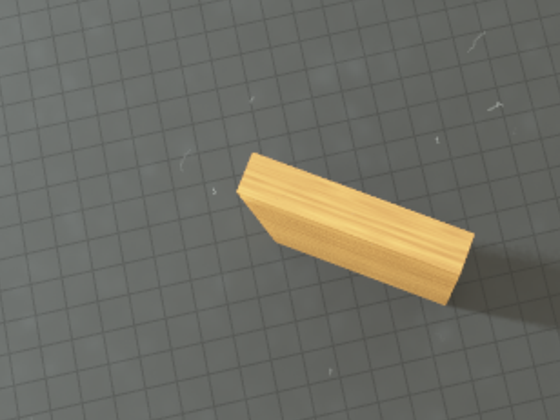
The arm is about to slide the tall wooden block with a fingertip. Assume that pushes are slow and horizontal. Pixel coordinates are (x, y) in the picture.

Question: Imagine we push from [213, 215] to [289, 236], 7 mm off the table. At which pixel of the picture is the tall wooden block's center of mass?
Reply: [361, 238]

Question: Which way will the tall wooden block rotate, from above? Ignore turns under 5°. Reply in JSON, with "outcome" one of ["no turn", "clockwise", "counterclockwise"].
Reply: {"outcome": "no turn"}
